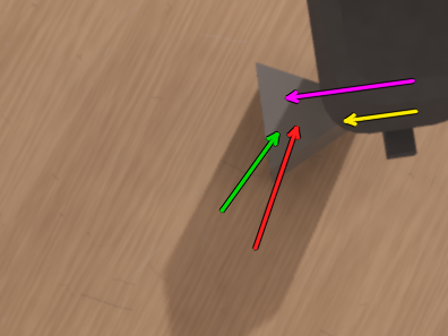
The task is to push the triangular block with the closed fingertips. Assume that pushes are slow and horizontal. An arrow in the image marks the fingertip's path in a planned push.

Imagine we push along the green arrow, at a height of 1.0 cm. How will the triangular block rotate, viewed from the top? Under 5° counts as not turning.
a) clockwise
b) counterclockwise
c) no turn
c
